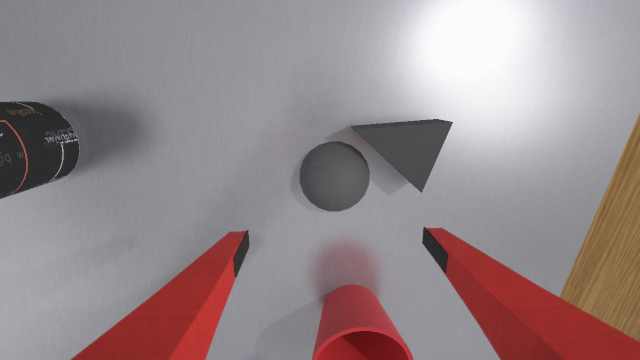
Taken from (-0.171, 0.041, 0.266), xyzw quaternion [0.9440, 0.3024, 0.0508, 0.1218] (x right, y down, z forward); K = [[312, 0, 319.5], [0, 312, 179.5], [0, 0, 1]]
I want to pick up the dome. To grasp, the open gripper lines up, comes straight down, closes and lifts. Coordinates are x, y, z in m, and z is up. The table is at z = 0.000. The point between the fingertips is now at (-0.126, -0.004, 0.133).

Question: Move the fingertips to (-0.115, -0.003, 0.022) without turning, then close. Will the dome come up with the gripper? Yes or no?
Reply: No

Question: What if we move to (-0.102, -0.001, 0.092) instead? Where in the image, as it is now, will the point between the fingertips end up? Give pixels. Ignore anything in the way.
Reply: (364, 224)

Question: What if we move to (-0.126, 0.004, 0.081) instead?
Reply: (338, 190)

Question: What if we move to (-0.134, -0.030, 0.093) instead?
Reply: (294, 232)

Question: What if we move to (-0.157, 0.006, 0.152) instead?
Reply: (289, 196)
